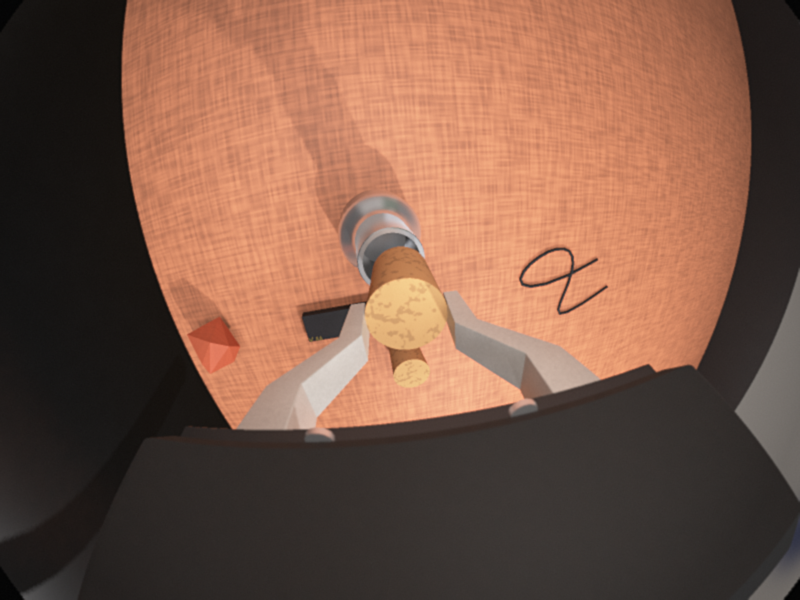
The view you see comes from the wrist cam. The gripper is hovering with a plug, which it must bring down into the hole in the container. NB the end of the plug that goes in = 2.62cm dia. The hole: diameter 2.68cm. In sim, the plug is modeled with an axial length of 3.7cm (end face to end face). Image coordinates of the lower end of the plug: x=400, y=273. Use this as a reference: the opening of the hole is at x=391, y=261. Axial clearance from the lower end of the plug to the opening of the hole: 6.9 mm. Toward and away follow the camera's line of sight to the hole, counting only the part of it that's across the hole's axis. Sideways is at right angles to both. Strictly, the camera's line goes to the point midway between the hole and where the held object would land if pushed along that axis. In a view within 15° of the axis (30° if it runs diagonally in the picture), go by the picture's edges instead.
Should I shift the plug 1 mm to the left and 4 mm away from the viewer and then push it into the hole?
No. That move goes the wrong way. Tilt the plug's back end 7° to the right, pivoting on its leading end. Shift the plug 1 mm to the left and 4 mm toward the viewer. Then guide it straight in.
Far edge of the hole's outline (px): x=402, y=285
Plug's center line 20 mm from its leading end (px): x=403, y=293
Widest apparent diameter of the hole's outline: 58 px
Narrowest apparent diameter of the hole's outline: 54 px
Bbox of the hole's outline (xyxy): [362, 232, 420, 287]
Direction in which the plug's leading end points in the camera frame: [-0.06, -0.47, 0.88]
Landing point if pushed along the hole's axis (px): x=398, y=267
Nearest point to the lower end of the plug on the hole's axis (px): x=394, y=266
